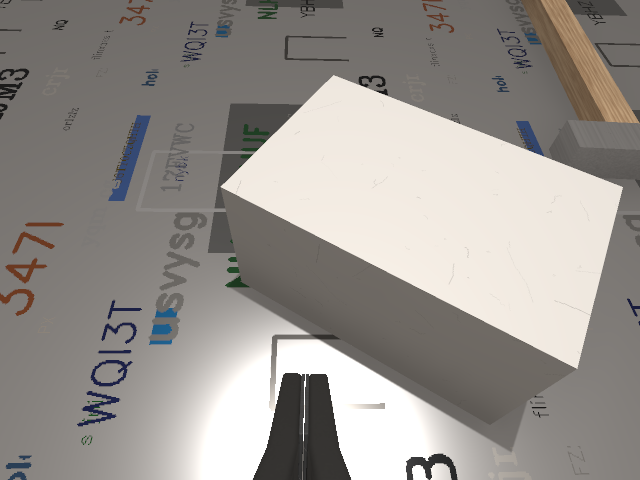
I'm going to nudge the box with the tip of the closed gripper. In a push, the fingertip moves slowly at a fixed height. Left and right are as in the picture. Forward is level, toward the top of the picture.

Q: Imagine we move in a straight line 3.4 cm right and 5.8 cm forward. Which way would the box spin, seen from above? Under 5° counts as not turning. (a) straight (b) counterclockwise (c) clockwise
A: a
